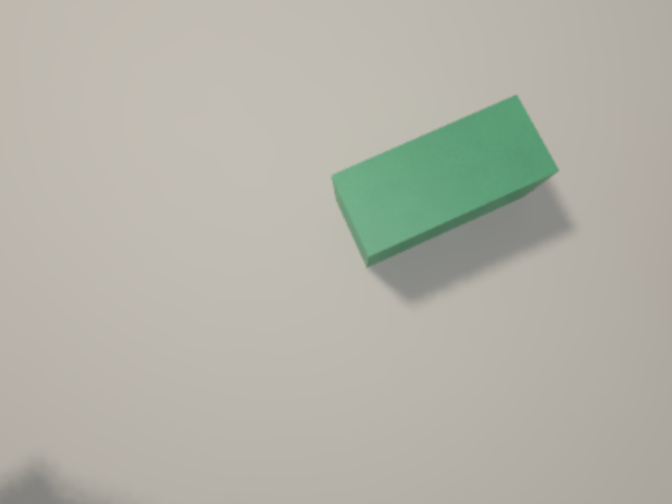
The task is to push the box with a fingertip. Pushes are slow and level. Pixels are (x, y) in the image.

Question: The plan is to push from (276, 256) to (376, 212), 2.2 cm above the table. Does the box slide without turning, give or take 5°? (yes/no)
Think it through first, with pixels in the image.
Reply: In the image, it goes mostly right.
The center of mass is at (436, 187).
The push's line passes through the center of mass.
Pushing right, through the center of mass, slides it with almost no turn.
Answer: yes
